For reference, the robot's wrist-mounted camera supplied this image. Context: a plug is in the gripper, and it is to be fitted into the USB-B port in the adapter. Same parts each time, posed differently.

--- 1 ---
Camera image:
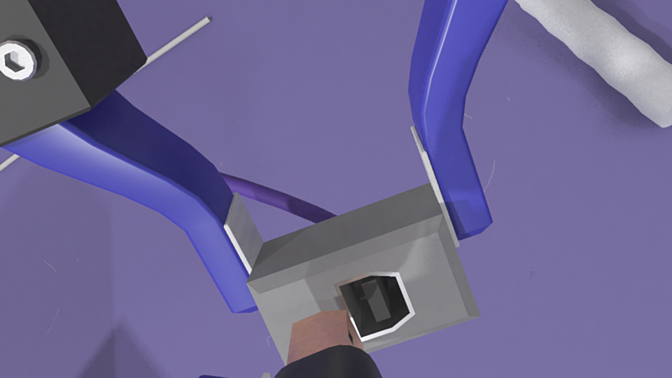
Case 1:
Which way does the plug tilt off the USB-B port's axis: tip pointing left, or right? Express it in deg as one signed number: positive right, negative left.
-2
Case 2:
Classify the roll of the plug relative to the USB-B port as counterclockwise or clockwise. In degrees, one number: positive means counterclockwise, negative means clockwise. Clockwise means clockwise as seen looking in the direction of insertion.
3
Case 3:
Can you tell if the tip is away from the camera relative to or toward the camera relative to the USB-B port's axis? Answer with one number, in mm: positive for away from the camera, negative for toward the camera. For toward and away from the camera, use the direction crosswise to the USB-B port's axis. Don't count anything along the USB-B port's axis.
2.1

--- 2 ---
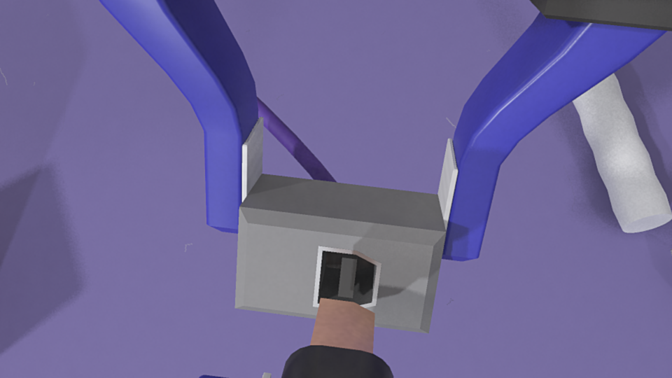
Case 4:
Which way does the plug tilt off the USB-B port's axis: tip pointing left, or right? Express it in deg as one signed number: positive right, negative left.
0
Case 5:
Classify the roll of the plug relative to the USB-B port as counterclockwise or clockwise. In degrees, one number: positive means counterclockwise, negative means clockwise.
0
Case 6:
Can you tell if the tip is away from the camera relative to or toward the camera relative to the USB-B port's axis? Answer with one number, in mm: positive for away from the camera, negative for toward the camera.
2.2

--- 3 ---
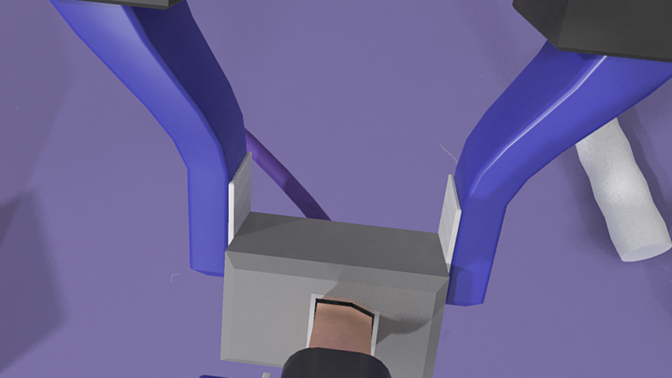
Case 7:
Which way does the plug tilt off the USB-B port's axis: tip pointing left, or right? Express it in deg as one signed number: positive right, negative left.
0
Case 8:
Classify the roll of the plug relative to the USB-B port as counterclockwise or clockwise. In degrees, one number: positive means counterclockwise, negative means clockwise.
0
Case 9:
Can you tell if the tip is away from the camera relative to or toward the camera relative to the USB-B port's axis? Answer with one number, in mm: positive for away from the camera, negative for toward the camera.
0.0

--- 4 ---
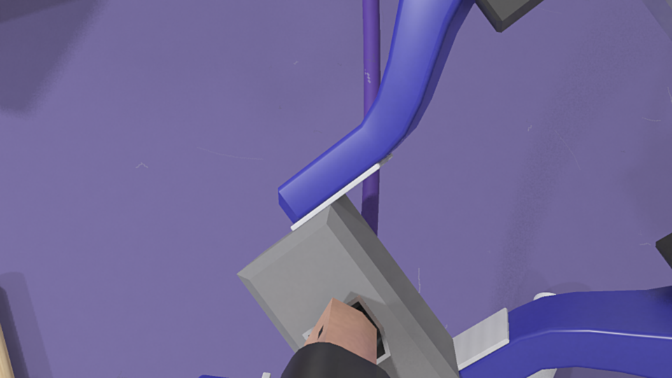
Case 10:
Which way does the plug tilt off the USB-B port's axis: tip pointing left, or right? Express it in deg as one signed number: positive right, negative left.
-7
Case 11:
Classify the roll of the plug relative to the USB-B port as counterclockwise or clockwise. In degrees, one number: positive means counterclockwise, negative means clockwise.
24
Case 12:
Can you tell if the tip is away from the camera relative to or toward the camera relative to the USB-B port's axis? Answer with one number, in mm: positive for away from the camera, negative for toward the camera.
-1.7

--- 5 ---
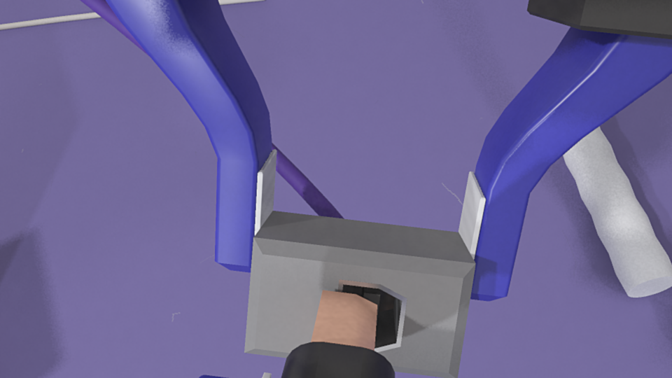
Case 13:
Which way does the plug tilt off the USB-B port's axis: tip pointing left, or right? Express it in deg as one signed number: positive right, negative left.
2
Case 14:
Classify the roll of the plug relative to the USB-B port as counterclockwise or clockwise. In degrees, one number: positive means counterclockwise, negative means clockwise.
0
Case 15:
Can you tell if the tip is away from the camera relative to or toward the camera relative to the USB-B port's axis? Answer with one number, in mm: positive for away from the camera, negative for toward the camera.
-0.3

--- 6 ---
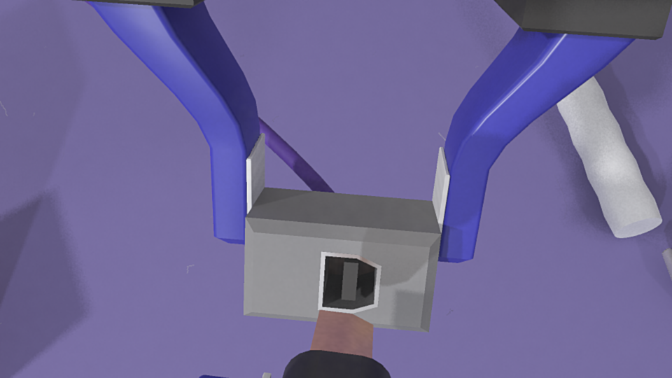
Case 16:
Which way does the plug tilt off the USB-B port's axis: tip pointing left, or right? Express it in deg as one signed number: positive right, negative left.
1
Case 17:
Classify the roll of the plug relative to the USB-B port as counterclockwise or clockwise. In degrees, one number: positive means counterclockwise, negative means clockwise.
-2
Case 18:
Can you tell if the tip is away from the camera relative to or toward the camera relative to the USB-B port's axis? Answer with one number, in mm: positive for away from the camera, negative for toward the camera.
1.8

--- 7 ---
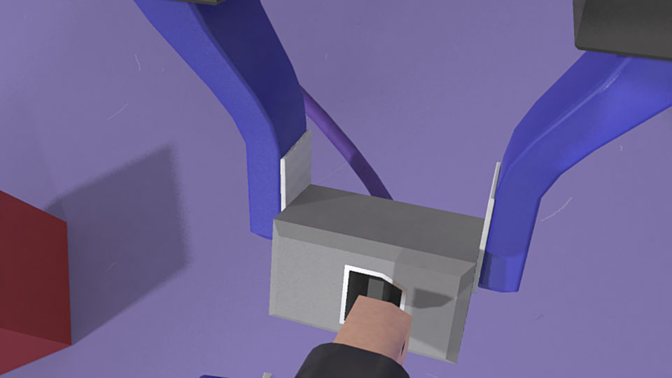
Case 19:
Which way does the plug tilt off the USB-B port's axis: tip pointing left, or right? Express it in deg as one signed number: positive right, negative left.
0
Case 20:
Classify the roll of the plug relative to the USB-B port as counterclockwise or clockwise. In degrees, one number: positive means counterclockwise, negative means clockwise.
0
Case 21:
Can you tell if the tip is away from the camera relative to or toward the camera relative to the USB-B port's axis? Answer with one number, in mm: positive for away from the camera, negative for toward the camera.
-2.2

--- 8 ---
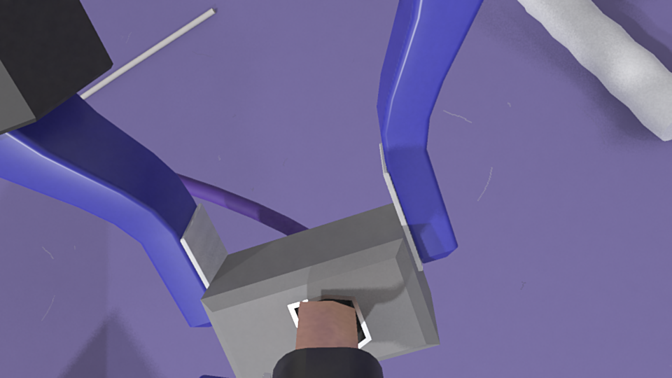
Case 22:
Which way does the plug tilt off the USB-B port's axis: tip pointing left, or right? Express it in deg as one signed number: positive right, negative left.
-5
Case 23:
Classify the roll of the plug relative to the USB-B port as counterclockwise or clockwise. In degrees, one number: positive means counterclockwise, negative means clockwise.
-19
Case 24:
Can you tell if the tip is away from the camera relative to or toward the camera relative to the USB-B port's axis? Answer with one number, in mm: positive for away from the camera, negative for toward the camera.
-1.4
